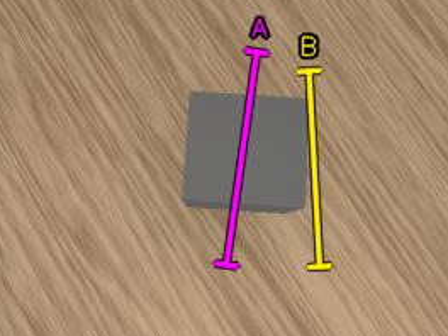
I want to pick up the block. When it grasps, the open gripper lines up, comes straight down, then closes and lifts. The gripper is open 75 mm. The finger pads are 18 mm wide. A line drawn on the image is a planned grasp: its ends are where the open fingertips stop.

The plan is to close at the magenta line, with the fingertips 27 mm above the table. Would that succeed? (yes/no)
yes
